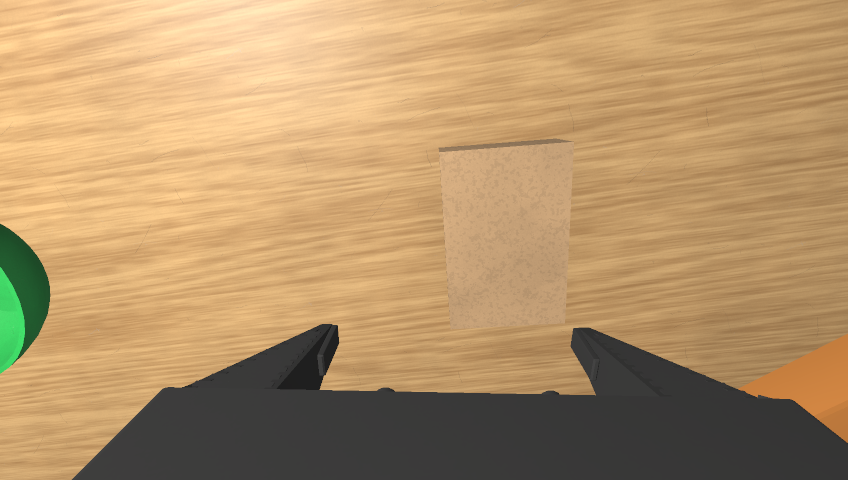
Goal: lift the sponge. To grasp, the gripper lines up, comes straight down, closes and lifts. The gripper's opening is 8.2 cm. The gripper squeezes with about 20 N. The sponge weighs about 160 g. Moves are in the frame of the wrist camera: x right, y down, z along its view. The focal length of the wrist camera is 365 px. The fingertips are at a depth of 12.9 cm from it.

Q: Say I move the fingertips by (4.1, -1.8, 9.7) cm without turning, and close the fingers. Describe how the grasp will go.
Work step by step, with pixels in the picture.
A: Open fingertips: (440, 265) and (574, 266)
Their height above the table: 0.9 cm
Way in: clear.
The fingers overlap it by 2.0 cm from their tips.
Width at the pads: 6.8 cm
Once gripped, the pads press on it about 5° from head-on.
Weight: about 160 g
Center of mass: (502, 235), 2.1 cm horizontally from the middle of where it's gripped
The pads can hold that.
Answer: It's held firmly, and lifts cleanly.

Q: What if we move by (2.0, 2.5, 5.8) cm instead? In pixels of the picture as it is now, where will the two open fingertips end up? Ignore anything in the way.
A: (404, 354) and (565, 356)

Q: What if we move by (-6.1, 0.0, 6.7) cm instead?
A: (254, 301) and (406, 303)

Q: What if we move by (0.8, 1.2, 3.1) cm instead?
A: (372, 342) and (560, 345)

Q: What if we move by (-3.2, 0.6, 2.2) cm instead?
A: (274, 333) and (472, 336)
